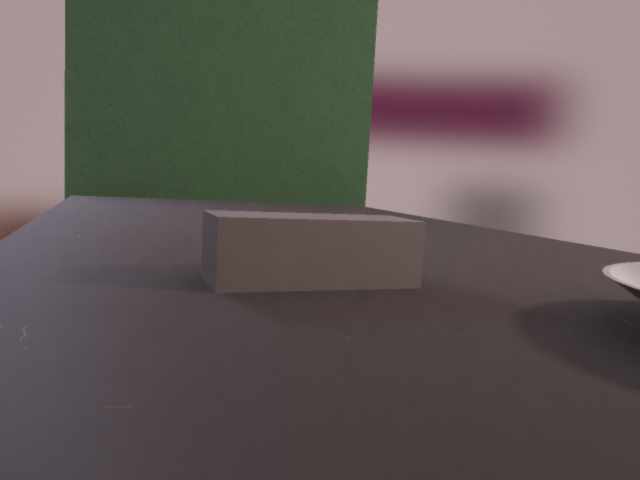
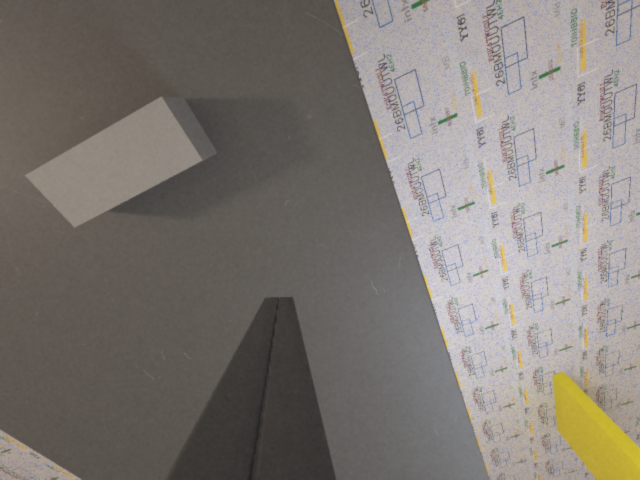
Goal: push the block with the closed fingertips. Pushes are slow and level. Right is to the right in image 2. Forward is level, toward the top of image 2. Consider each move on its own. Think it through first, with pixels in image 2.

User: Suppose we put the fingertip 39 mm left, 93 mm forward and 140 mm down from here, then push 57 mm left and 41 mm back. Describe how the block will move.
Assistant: Center of mass: [129, 163]
Path: [229, 69] to [158, 134]
The line of the push goes through the center of mass.
That leaves almost no lever to turn it.
Answer: It slides along with almost no turn.

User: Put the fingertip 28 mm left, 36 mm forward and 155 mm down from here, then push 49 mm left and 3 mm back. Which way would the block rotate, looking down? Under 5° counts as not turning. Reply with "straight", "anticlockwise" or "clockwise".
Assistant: Center of mass: [129, 163]
Path: [257, 153] to [198, 157]
Looking along the push, its line passes 1 mm left of the center of mass.
That leaves almost no lever to turn it.
Answer: straight
